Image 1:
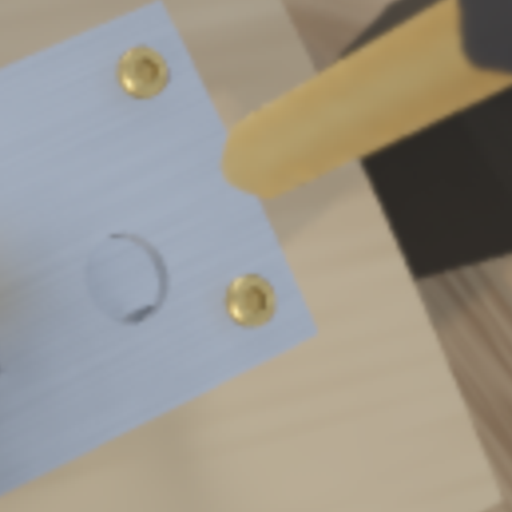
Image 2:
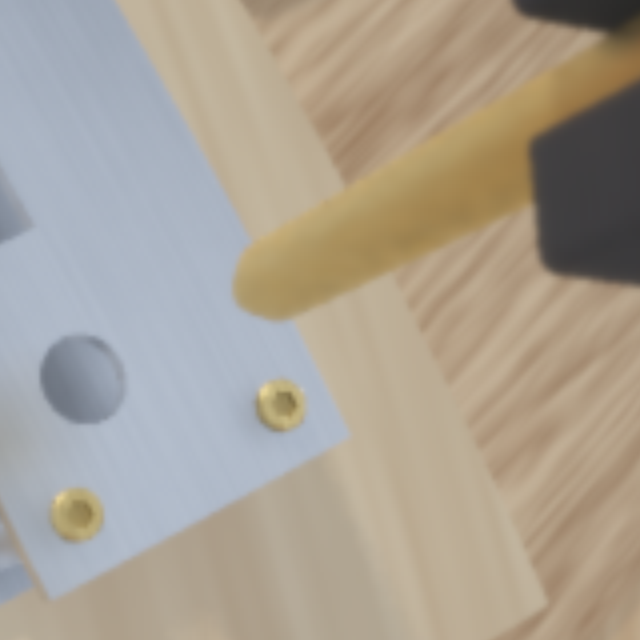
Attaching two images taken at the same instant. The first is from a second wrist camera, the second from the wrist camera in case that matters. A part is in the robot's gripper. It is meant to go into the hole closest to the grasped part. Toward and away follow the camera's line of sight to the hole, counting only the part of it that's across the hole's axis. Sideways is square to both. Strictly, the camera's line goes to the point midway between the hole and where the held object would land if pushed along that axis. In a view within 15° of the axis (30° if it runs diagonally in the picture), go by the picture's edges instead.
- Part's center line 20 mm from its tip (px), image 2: [377, 225]

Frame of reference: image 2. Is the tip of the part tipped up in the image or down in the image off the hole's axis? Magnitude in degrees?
1 deg up
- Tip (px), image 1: [241, 167]
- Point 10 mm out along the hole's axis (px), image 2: [121, 357]
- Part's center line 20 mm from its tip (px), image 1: [365, 101]
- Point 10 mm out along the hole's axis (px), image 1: [170, 261]
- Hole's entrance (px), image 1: [127, 278]
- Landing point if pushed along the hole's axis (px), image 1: [109, 228]

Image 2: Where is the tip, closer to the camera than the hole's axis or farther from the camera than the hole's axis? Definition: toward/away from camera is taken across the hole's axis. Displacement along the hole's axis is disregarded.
Farther

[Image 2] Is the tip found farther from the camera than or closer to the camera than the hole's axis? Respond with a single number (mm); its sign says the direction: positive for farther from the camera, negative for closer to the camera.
4.6
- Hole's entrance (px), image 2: [83, 379]
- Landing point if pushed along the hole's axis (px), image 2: [128, 362]

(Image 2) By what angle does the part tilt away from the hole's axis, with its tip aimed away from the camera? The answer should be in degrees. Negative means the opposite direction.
-2
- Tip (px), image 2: [251, 291]
